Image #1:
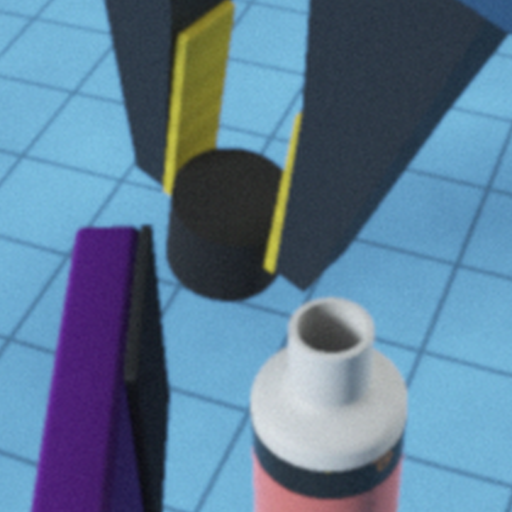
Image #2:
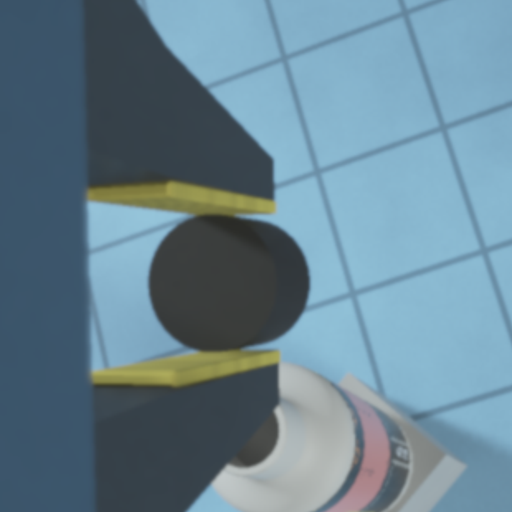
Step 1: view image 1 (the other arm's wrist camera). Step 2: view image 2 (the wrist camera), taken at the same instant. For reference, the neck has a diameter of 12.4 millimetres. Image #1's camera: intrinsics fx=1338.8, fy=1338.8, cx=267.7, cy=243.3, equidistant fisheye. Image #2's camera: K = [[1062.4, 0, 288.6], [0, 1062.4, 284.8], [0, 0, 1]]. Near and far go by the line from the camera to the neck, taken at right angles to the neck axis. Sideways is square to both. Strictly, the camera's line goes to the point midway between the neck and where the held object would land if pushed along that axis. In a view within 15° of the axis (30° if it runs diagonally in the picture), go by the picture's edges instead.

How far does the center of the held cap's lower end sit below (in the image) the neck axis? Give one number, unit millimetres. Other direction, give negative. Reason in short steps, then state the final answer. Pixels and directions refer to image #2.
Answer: Leading end at (250, 282), neck at (244, 431)
Gap along the axis ≈ 2.1 mm
Pushed straight on, it lands at (255, 285)
Its miss has a component of 134.5 px toward the top of the picture
Scale that way ≈ 7.15 px/mm
Offset = 134.5 / 7.15 = 18.8 mm
=> -18.8
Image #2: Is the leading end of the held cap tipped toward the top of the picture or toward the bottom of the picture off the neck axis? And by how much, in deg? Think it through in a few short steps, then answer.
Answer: Leading end at (250, 282)
10 mm back along its center line: (223, 283)
If it were straight, that would be at (228, 266)
The difference has a component of 17.2 px toward the bottom of the picture
At about 7.6 px/mm, that's 17.2 / 7.6 = 2.3 mm
Its back end leans asin(2.3 / 10) = 13° that way, so its leading end points toward the top of the picture
=> Up, 13 degrees
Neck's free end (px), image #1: (331, 327)
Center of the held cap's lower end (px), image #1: (224, 253)
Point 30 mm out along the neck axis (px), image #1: (335, 167)
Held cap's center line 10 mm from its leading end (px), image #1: (230, 213)
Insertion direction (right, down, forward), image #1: [0.02, 0.73, 0.69]
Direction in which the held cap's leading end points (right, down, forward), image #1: [-0.12, 0.58, 0.81]
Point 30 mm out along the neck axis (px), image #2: (164, 408)
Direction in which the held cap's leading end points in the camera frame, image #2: [0.32, -0.01, 0.95]
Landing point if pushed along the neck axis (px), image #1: (225, 263)
